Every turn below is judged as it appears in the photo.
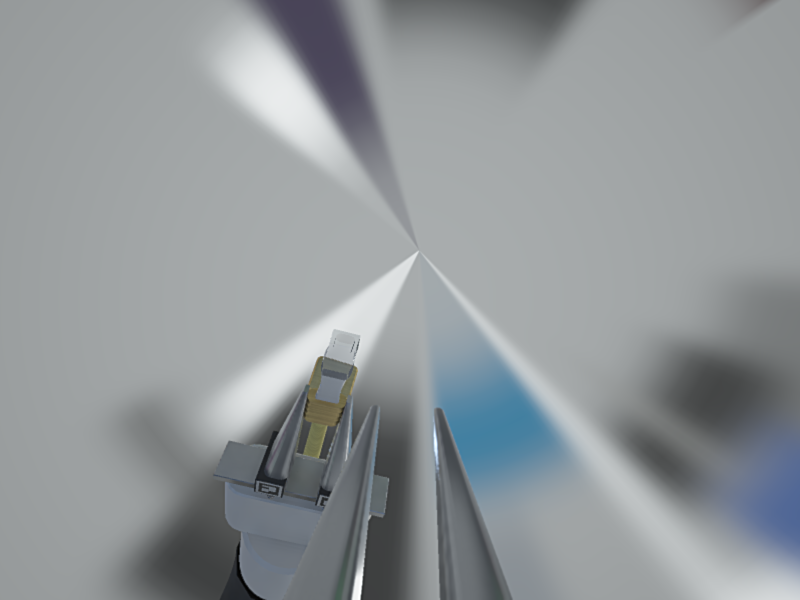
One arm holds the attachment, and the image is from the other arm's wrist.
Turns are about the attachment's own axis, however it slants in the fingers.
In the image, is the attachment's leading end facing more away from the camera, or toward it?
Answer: toward
